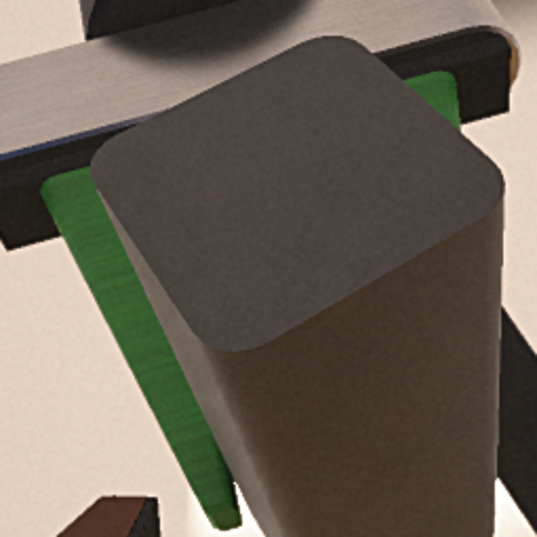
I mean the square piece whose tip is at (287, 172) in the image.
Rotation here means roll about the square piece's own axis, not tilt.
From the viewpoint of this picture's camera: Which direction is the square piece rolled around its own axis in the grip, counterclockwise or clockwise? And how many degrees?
counterclockwise, 17 degrees

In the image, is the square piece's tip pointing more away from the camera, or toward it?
toward
